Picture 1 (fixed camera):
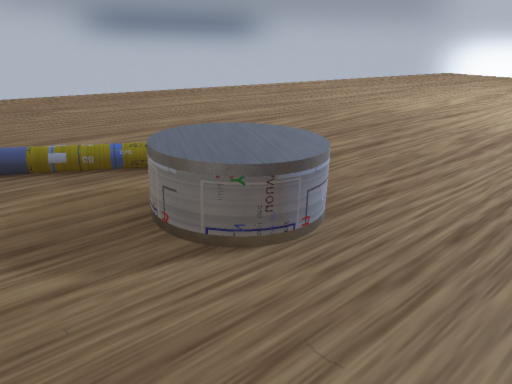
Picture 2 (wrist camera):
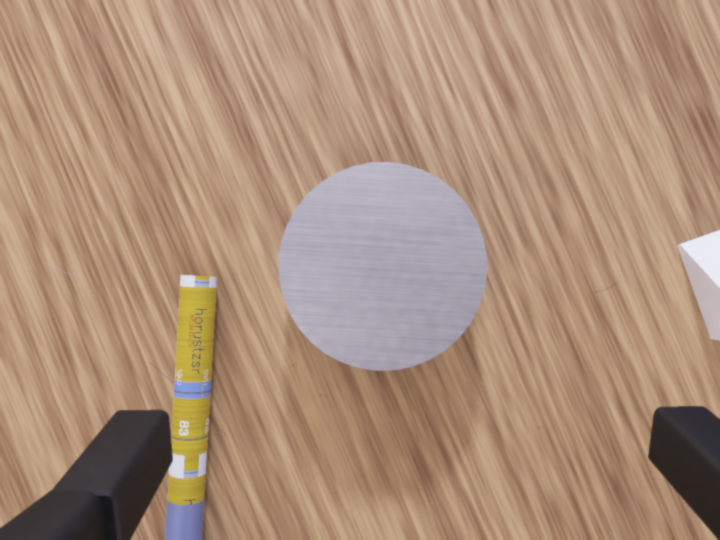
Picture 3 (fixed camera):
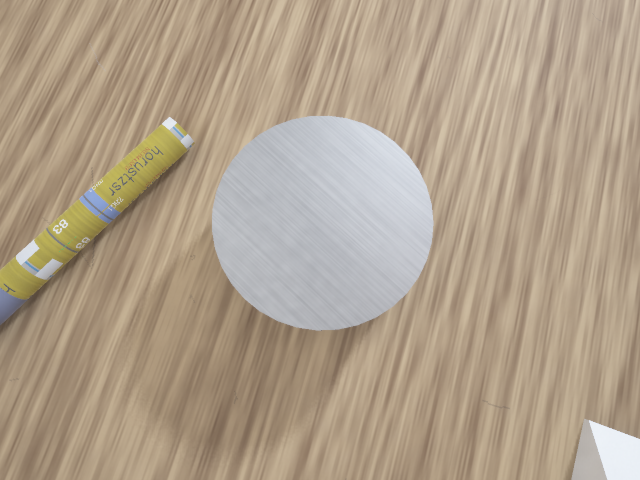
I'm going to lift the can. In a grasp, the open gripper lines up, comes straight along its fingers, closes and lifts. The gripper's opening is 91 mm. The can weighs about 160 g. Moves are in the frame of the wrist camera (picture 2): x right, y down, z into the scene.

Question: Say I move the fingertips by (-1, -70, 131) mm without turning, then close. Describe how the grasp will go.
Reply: It slips out as the fingers close.

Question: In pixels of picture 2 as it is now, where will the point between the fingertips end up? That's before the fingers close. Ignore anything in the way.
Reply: (380, 175)
